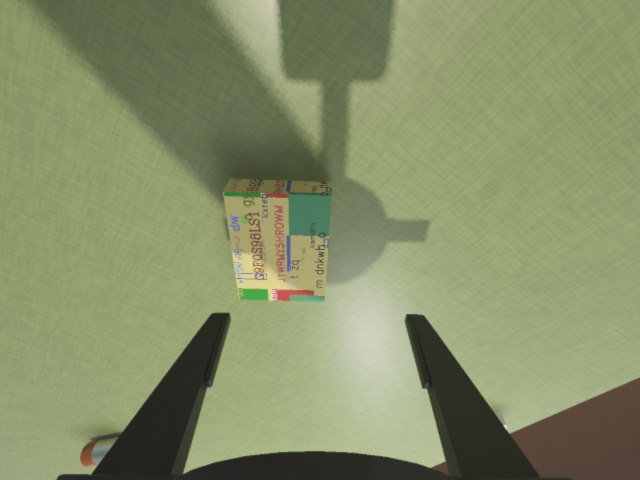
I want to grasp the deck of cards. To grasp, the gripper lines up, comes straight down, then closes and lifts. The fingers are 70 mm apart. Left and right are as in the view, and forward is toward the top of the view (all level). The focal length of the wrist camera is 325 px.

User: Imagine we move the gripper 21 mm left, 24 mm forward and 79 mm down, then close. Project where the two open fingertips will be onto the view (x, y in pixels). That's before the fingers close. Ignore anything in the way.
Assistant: [218, 177] and [344, 178]

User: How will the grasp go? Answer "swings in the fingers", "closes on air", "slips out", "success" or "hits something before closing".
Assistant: closes on air

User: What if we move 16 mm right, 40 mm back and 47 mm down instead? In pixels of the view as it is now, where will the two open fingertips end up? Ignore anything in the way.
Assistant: [285, 300] and [404, 301]

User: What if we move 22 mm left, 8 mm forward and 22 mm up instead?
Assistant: [145, 348] and [355, 350]
